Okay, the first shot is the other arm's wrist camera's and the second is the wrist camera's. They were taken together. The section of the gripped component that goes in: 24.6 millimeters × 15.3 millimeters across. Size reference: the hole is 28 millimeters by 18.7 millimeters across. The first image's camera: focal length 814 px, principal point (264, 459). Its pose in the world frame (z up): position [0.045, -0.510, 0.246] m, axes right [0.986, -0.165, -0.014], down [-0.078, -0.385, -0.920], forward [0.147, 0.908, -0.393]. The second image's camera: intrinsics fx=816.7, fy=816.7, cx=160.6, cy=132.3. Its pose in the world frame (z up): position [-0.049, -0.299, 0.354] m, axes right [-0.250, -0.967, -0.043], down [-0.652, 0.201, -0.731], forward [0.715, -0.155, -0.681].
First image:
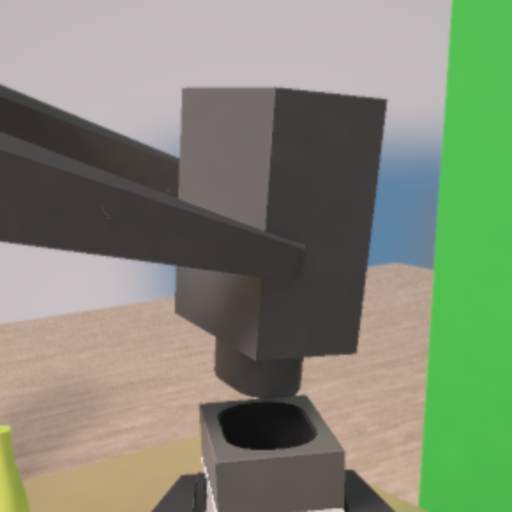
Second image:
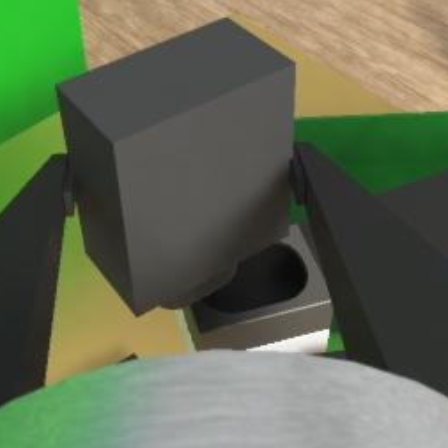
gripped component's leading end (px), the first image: (256, 382)
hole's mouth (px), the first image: (265, 424)
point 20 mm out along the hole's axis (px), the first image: (262, 334)
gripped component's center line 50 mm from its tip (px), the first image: (272, 154)
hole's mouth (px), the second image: (250, 275)
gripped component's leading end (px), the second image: (189, 277)
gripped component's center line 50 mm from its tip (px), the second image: (178, 119)
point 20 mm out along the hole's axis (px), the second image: (253, 225)
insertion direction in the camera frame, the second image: [0.04, 0.72, 0.69]
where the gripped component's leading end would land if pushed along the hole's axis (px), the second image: (190, 287)
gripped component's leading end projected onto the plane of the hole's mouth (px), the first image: (256, 400)
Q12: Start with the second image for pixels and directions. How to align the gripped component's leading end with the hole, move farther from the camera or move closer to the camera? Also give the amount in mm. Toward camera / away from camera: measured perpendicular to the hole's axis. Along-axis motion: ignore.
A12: farther, 4.6 mm
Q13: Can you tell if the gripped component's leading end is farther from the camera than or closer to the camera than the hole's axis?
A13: closer
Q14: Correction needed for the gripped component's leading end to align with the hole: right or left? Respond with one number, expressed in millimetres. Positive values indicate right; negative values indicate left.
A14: 15.4
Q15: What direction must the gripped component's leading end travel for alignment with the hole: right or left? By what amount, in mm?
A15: right, 15.4 mm
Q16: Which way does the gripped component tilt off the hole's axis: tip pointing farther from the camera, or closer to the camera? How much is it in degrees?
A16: closer, 6 degrees
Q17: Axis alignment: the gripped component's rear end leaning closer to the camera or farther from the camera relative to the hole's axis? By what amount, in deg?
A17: farther, 6 degrees
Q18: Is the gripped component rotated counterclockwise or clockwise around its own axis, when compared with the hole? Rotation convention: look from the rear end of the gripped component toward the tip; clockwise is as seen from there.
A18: counterclockwise
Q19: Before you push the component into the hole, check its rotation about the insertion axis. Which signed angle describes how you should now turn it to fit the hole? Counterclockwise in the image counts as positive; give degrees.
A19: -18°
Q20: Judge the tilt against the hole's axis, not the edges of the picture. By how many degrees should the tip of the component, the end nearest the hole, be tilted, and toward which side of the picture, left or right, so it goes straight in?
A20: 2° to the left
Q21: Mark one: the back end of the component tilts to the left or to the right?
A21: left
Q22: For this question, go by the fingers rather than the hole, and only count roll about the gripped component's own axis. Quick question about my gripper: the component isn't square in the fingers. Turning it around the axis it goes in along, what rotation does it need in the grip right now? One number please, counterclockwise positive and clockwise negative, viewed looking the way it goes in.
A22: -31°
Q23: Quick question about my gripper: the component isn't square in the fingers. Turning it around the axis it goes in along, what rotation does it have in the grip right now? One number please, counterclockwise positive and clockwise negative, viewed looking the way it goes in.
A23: 31°
